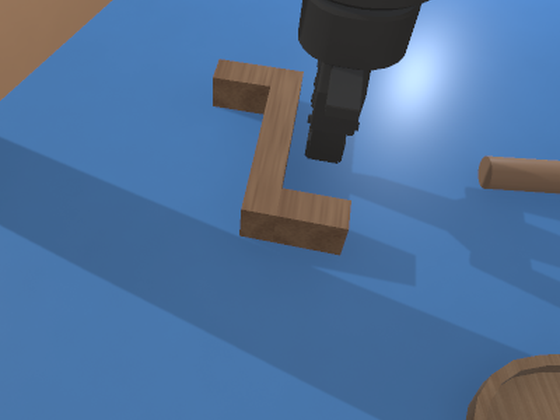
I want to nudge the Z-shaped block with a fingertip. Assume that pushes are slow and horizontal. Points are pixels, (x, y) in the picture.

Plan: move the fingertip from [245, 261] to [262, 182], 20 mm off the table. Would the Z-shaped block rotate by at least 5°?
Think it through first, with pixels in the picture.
In the picture, it goes mostly up.
The center of mass is at [273, 147]. Projected to the push's height, it's at [275, 138].
The push's line passes through the center of mass.
Pushing up, through the center of mass, slides it with almost no turn.
Answer: No
